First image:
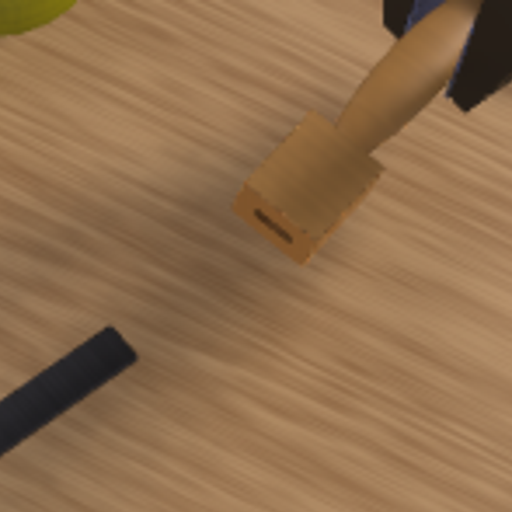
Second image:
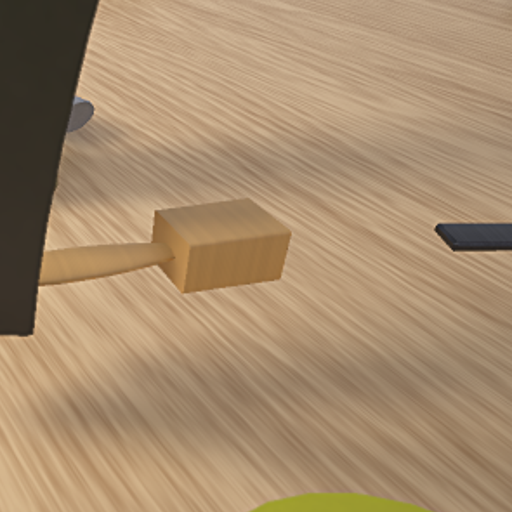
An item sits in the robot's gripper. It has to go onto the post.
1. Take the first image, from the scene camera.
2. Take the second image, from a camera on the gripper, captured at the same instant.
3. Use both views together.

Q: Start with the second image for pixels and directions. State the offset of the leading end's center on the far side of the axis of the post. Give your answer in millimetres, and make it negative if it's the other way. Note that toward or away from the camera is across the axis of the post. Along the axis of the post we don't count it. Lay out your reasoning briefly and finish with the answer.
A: The second image: leading end at [264, 237], post at [443, 236]
The first image: leading end at [272, 225], post at [125, 341]
Let g be the gap along the axis, d the offset away from the second image's camera, and s the offset downward in the second image
s ≈ 0.0 mm
In the second image it looks 23.7 mm out along the axis: 0.86 g + 0.51 d = 23.7
In the first image it looks -1.6 mm across the axis (down is positive): 0.97 d - 0.23 s = -1.6
Solving: g = 28.5 mm, d = -1.6 mm
Final answer: -1.6
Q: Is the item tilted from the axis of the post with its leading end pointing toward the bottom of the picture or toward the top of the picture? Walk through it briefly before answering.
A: Leading end at [264, 237]
30 mm back along its center line: [85, 262]
If it were straight, that would be at [78, 238]
The difference has a component of 24.0 px toward the bottom of the picture
At about 6.2 px/mm, that's 24.0 / 6.2 = 3.9 mm
Its back end leans asin(3.9 / 30) = 7° that way, so its leading end points toward the top of the picture
Final answer: Up
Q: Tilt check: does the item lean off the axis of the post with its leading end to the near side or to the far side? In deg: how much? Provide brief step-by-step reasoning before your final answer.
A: If it were straight, the item would be seen about 70° from end-on
It's seen about 60° from end-on
Its back end leans 70 - 60 = 10° to the near side, so its leading end points to the far side
Final answer: Far side, 10°
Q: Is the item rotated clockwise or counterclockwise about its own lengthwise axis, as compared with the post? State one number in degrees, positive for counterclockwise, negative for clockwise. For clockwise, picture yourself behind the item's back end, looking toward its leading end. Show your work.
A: Across its leading end, its midline runs from [259, 261] to [269, 212]
Matched to the post, that would run from [258, 260] to [271, 213]
So it's rolled about 5° counterclockwise
Final answer: +5
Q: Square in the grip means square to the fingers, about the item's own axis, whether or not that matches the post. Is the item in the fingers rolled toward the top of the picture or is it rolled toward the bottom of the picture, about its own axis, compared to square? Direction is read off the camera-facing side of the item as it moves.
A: Up
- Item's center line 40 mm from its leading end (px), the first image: [438, 44]
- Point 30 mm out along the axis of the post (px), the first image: [286, 229]
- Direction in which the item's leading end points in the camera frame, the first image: [-0.65, 0.72, -0.24]
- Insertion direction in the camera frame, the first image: [-0.80, 0.57, -0.18]
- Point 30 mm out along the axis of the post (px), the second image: [251, 237]
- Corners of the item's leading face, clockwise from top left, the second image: [248, 196], [293, 230], [281, 281], [239, 243]
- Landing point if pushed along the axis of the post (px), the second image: [449, 237]
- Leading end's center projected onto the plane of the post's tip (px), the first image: [119, 332]
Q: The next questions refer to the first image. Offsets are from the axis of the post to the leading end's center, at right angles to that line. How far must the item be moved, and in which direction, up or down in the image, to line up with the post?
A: 1.6 mm down
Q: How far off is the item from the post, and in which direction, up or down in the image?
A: 1.6 mm up
